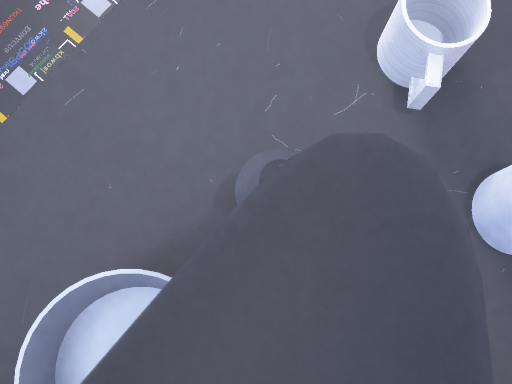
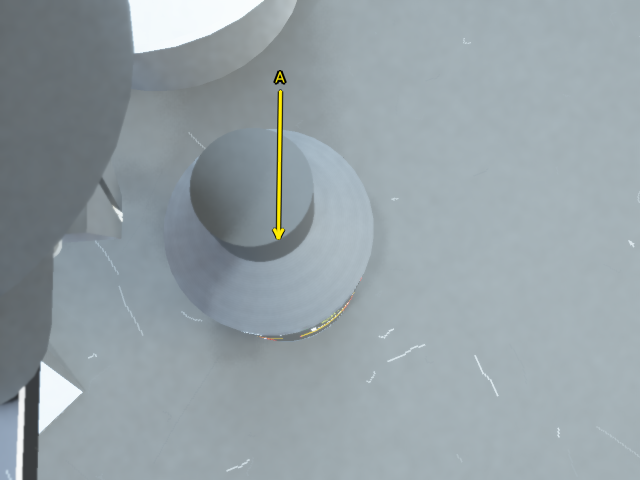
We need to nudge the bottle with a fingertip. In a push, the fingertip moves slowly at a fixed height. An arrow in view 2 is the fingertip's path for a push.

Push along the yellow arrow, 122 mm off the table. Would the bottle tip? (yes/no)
yes

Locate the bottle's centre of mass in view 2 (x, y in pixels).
(278, 251)
